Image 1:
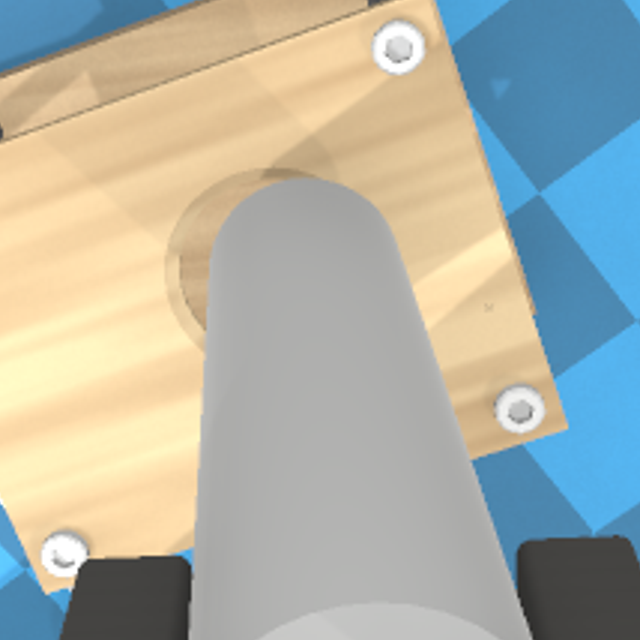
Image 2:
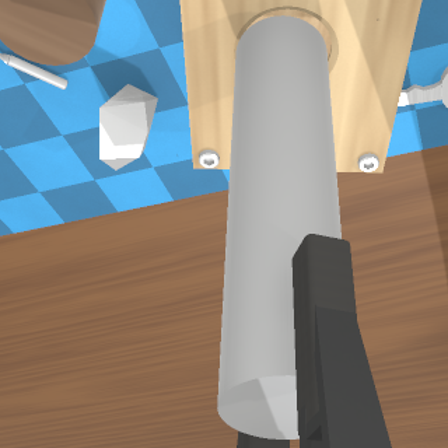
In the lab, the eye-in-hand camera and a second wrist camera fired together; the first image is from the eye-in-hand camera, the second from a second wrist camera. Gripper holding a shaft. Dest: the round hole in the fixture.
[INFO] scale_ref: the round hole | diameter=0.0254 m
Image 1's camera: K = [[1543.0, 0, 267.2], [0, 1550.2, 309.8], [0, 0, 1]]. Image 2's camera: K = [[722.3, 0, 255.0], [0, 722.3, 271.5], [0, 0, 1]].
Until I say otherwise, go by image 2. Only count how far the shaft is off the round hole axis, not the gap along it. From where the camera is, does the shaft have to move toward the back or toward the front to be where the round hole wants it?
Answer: back
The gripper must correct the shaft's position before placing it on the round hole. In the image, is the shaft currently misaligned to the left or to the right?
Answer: To the left
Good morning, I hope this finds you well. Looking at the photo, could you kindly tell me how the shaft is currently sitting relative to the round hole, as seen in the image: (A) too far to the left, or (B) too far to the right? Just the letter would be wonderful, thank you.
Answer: A
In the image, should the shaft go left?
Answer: No
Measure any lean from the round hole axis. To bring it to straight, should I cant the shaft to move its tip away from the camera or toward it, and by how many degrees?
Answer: Tip toward the camera, 3°
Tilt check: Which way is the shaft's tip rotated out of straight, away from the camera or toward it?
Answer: The tip is rotated 3° away from the camera.
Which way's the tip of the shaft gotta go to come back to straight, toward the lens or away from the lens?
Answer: Toward
